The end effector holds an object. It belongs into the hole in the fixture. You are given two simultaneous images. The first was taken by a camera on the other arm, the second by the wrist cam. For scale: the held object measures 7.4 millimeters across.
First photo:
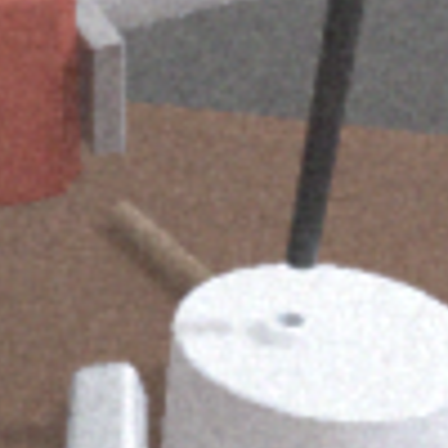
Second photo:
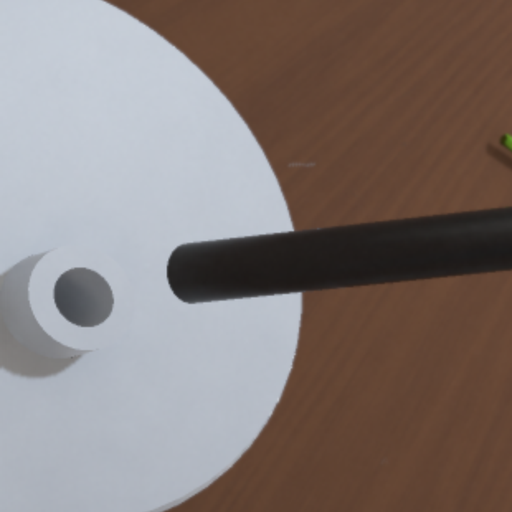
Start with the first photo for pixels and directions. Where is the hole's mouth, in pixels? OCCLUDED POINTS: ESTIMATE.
(290, 319)

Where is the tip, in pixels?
(300, 262)

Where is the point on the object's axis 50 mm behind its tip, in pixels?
(336, 61)

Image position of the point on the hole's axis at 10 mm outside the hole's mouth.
(295, 281)

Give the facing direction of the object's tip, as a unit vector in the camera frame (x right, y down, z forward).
[-0.05, 0.67, 0.74]

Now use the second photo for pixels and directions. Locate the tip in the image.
(190, 273)

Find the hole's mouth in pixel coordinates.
(84, 297)

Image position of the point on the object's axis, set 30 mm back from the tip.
(420, 248)

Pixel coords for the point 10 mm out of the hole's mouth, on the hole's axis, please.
(147, 278)

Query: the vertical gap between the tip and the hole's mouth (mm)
16 mm

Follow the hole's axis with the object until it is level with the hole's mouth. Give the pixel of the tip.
(92, 301)

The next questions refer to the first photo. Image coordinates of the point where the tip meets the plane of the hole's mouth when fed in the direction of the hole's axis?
(291, 321)

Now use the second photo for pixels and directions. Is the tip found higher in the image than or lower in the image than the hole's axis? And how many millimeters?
Lower, 1 mm

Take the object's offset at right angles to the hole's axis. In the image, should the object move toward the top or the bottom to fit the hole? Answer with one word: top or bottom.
top

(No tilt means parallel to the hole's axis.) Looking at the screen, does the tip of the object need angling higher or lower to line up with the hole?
Lower

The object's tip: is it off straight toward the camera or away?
Toward, by 4.7°.

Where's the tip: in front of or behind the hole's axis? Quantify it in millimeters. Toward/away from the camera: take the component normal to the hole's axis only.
Behind, 1 mm

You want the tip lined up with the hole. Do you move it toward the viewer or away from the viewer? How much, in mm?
Toward, 1 mm

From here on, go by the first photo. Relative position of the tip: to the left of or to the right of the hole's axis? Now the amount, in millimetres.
0 mm
